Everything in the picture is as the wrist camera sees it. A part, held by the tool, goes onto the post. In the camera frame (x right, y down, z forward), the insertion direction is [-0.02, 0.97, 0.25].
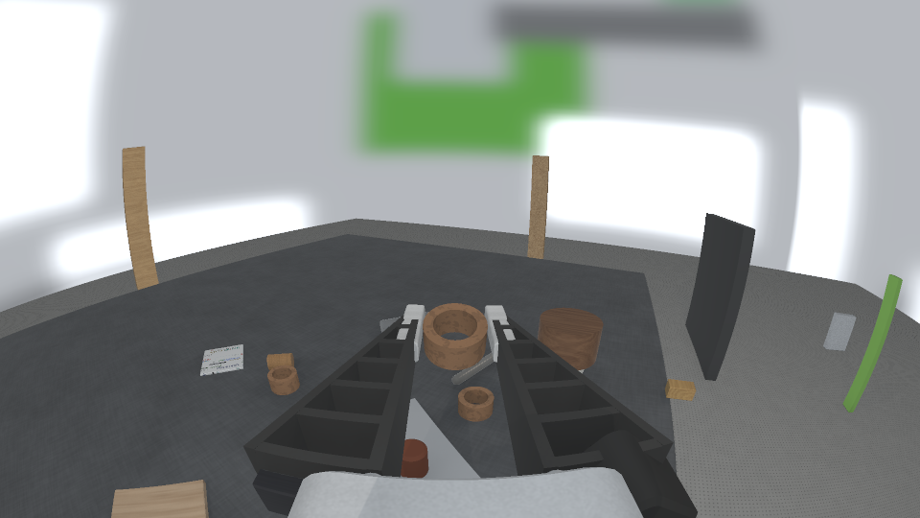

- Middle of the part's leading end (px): (454, 346)
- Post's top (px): (411, 447)
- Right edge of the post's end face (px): (424, 447)
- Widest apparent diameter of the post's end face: 26 px
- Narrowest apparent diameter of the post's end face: 18 px
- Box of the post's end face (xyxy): [398, 438, 424, 457]
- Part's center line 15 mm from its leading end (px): (455, 325)
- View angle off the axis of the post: 43°
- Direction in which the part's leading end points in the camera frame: [-0.02, 0.84, 0.54]
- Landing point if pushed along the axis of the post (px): (453, 445)
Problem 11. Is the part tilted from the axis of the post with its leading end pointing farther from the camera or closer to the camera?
Farther
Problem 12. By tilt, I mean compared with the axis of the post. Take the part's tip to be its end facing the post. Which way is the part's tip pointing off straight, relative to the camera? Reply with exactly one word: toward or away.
away
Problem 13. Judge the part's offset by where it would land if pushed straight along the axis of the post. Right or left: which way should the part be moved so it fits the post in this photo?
left
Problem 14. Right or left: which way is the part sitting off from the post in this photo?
right
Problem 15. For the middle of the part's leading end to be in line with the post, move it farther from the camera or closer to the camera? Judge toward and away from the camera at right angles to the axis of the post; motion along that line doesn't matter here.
Closer
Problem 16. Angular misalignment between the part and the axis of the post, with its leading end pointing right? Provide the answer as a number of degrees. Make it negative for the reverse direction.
1
